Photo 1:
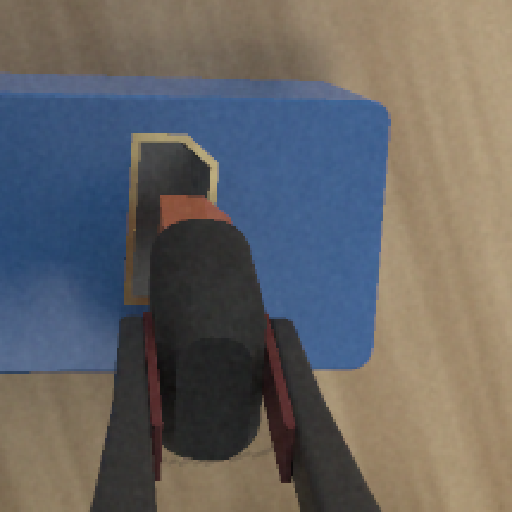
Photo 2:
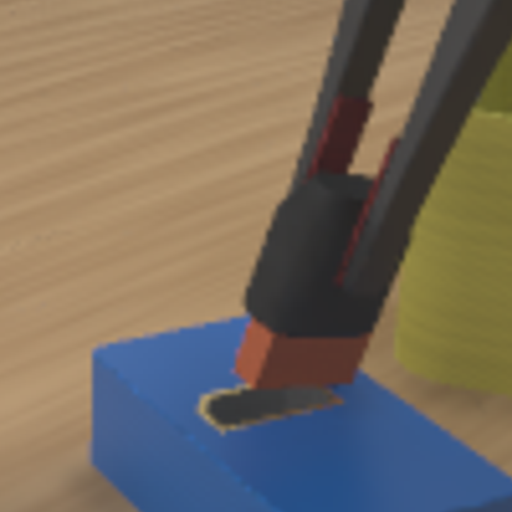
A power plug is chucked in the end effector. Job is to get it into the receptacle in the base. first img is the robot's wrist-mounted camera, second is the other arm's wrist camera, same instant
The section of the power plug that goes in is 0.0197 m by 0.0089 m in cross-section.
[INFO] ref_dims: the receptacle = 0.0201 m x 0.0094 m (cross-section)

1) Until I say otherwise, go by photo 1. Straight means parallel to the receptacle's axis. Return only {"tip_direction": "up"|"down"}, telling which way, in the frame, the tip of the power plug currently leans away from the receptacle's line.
{"tip_direction": "up"}
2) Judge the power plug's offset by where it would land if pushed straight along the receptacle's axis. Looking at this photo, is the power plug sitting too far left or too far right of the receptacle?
It's sitting too far right.
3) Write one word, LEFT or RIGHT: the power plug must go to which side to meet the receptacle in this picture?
LEFT
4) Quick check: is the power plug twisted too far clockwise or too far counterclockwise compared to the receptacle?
counterclockwise
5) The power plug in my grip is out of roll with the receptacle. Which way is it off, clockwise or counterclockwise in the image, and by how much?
Counterclockwise, by 3°.
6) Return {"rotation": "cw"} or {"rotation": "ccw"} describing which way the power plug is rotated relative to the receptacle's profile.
{"rotation": "ccw"}
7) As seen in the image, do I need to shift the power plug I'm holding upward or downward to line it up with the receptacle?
upward
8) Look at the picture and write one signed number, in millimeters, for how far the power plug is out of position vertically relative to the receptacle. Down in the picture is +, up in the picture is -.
+6 mm
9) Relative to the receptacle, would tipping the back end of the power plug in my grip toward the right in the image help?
Yes
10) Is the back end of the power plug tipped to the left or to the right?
left
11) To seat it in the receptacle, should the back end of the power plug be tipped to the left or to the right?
right
